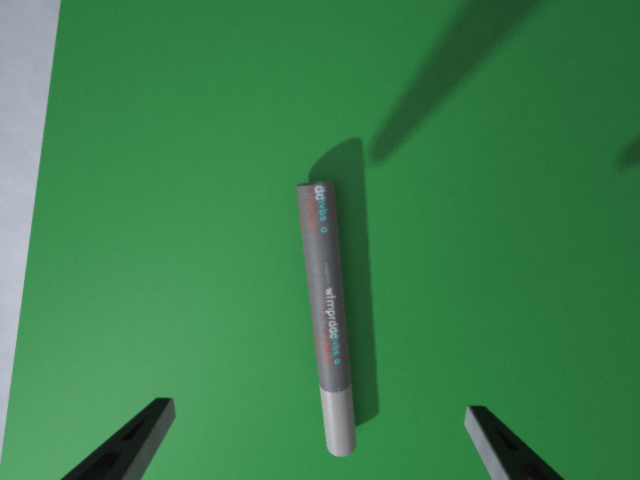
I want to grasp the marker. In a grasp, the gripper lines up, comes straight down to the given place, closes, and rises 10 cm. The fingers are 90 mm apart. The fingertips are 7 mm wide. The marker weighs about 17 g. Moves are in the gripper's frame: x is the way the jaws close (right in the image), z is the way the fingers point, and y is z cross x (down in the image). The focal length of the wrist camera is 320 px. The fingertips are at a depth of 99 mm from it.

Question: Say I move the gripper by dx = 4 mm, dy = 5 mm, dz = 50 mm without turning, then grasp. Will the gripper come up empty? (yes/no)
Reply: yes
